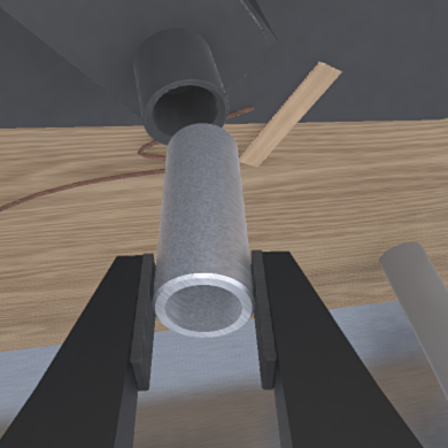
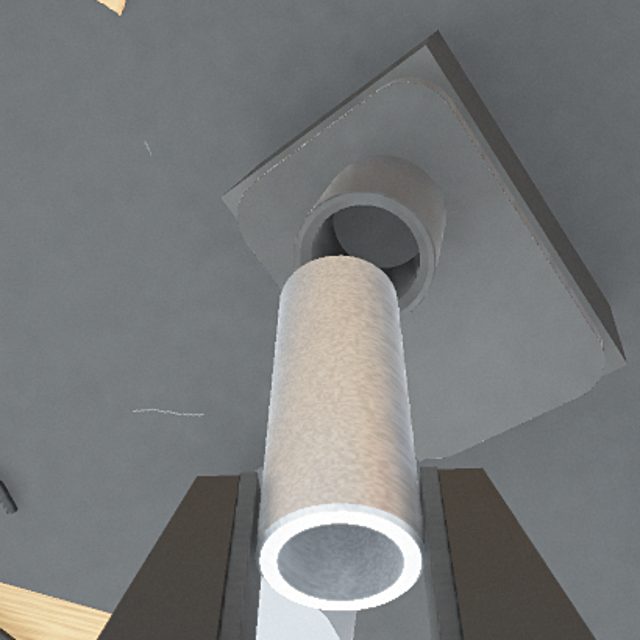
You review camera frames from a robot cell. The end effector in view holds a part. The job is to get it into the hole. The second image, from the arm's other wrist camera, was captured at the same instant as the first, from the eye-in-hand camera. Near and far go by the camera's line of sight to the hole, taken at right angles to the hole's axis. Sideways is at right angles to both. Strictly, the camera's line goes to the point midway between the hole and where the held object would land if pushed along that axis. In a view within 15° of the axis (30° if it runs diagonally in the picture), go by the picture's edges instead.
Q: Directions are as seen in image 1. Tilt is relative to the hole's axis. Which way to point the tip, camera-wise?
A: Toward the camera.
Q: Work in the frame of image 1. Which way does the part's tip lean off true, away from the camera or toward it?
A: Away
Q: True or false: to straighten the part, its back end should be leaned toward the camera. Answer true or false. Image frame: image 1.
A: false
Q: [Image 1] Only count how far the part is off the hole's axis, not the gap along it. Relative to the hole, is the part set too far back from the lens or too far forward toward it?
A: Too far forward toward the lens, 1.3 mm.
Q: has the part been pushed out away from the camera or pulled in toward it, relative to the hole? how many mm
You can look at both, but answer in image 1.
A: pulled in toward the camera, 1.3 mm
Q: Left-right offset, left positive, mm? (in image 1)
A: -1.8 mm
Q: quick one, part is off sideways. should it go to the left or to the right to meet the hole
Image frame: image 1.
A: to the left
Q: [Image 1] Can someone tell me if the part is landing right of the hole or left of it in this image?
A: It's landing right of it.
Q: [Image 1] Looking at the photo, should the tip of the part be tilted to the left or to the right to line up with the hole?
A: To the left.
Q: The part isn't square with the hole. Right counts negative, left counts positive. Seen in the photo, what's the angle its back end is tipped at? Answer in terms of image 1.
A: 9°
